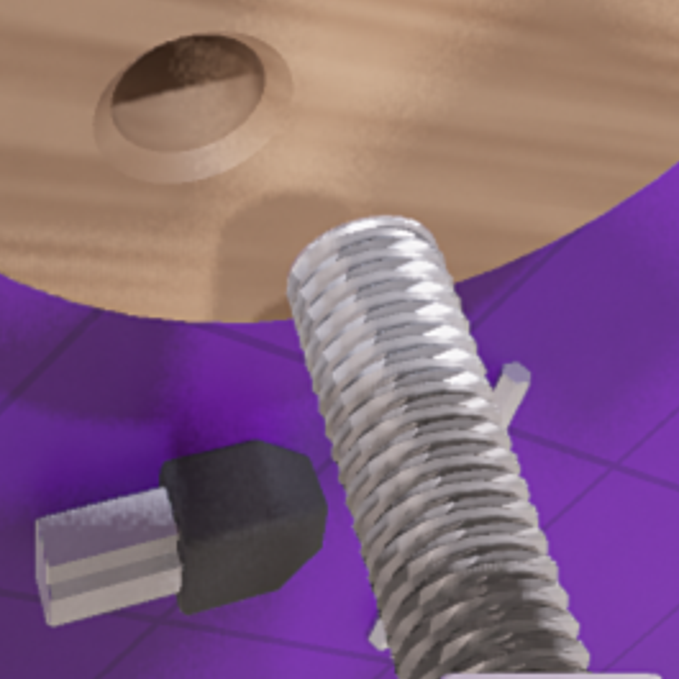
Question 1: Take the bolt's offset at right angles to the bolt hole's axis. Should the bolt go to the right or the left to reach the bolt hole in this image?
The left
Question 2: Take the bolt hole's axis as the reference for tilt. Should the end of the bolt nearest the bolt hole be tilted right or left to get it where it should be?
left
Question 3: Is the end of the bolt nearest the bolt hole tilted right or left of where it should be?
right
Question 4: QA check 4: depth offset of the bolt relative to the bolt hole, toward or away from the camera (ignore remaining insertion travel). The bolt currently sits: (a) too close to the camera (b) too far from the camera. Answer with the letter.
b
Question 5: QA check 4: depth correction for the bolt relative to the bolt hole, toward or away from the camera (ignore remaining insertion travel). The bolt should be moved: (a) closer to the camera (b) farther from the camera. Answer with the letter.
a
